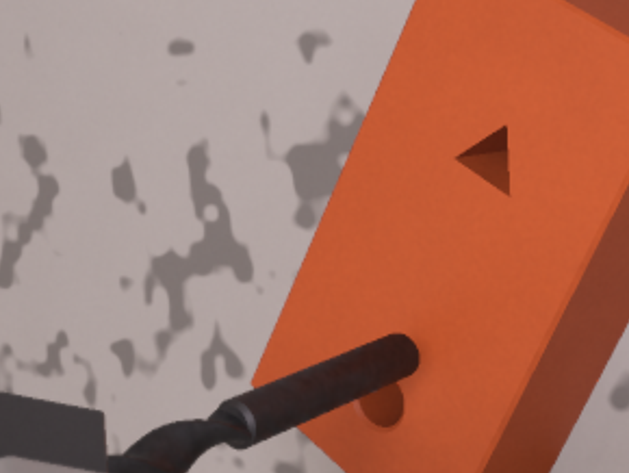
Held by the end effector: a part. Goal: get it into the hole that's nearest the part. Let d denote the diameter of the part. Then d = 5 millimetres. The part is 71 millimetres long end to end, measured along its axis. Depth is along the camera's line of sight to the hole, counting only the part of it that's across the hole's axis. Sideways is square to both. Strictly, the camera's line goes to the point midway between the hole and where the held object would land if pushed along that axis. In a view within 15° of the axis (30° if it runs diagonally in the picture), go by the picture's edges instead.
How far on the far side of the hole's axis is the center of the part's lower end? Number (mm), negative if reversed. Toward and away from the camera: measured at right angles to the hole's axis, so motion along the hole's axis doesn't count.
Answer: -7
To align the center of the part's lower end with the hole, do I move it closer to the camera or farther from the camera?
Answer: Farther
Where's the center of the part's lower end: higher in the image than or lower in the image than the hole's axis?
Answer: Higher
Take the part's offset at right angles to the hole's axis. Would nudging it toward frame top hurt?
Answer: Yes
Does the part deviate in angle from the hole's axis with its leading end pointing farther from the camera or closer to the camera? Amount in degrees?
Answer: 3° farther
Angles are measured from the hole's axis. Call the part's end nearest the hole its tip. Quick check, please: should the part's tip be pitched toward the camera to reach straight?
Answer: Yes
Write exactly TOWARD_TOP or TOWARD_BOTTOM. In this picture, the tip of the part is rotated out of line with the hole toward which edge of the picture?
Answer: TOWARD_TOP
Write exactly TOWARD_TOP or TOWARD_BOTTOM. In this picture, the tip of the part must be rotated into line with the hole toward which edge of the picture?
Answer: TOWARD_BOTTOM
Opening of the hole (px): (377, 399)
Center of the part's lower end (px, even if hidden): (402, 353)
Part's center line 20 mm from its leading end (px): (302, 396)
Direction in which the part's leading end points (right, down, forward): [0.69, -0.04, 0.73]
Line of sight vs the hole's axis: 39°
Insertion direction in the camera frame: [0.74, 0.00, 0.68]
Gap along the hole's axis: 2 mm
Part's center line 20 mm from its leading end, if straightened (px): (291, 386)
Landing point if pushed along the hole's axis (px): (411, 351)
